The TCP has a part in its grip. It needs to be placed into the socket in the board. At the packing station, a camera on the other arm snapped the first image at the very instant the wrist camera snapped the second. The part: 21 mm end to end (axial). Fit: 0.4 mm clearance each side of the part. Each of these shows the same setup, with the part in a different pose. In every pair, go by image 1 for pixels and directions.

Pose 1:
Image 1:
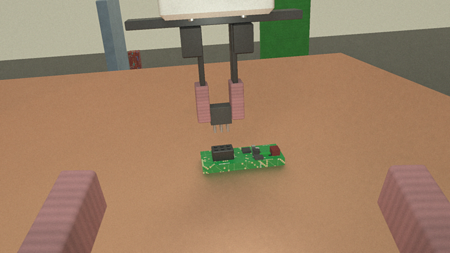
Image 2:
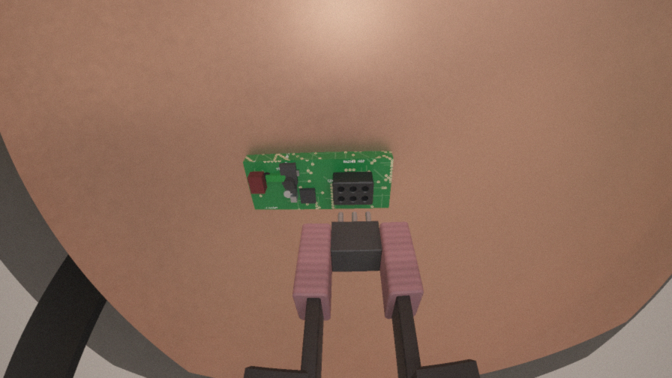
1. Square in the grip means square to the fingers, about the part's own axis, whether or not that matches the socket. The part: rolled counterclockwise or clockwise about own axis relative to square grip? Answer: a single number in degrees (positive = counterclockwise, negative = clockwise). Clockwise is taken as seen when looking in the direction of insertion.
0.0
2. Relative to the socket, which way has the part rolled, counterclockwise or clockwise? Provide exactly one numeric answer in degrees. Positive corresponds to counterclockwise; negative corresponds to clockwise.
0.0
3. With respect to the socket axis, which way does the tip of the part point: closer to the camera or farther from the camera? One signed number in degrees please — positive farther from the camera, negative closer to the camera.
0.0
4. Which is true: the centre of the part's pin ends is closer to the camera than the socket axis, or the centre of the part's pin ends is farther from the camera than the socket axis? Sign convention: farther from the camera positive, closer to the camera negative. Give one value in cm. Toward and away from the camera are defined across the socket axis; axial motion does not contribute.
0.00
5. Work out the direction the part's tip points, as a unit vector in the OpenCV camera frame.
[0.05, 0.92, 0.38]

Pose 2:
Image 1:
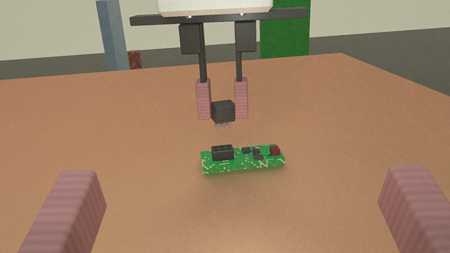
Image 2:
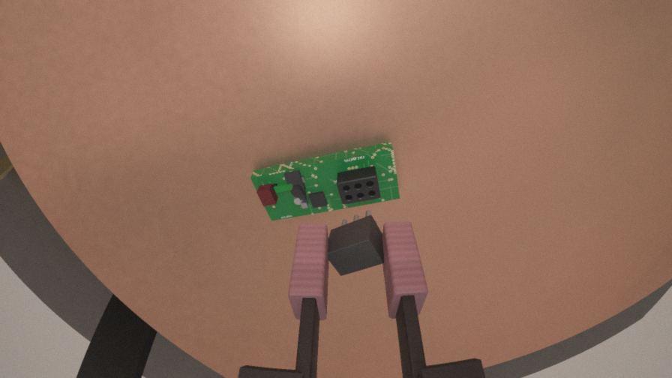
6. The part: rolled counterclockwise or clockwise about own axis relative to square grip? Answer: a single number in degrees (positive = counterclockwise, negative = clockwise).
+27.9
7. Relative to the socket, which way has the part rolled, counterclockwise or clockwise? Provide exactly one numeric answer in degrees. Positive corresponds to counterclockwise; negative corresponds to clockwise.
+16.8
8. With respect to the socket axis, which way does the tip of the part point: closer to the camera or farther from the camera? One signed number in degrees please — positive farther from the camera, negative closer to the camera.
+7.9
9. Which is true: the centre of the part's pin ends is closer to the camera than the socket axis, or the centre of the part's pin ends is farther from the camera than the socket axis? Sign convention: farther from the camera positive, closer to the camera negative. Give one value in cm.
+0.17
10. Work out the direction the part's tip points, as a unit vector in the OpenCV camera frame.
[-0.07, 0.86, 0.50]

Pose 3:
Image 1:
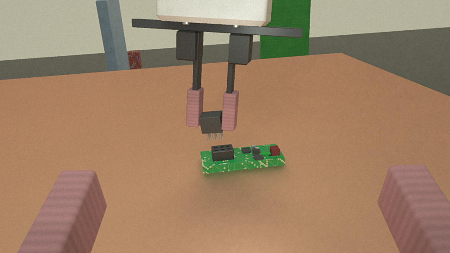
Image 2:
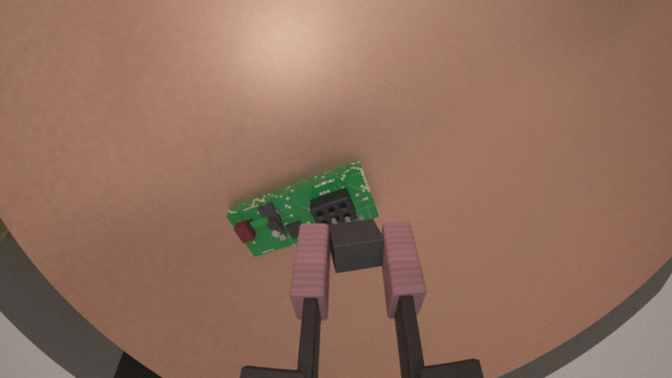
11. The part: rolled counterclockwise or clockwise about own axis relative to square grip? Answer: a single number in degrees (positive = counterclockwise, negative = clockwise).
+1.2
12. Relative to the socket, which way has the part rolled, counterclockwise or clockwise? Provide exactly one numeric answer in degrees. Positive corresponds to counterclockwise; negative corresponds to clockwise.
-18.0
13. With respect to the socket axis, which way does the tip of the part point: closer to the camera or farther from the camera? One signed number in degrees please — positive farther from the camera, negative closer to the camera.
+5.2
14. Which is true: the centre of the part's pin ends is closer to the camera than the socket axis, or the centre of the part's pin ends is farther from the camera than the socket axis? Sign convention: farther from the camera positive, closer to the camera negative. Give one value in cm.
-0.09
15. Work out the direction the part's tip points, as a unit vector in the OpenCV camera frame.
[0.16, 0.87, 0.46]

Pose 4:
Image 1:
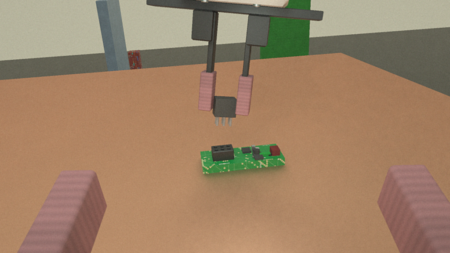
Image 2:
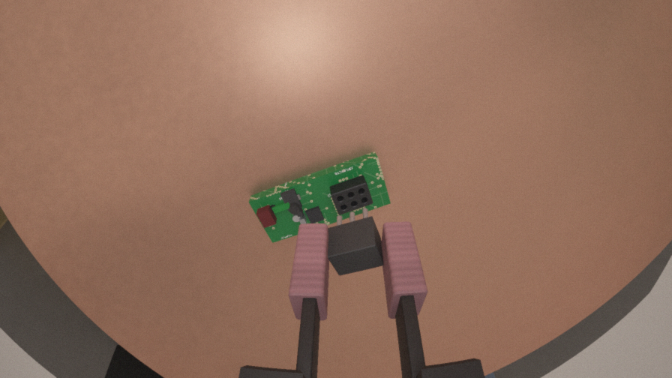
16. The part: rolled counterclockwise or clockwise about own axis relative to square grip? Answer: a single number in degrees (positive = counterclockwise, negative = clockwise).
+19.0
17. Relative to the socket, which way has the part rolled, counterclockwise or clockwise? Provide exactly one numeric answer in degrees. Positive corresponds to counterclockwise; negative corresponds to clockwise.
+2.7
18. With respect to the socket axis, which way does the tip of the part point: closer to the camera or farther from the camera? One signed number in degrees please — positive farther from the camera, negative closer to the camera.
-5.9
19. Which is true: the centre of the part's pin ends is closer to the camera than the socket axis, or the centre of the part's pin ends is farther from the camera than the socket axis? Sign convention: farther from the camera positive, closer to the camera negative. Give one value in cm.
-0.56
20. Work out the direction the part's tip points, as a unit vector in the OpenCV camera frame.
[-0.09, 0.96, 0.28]
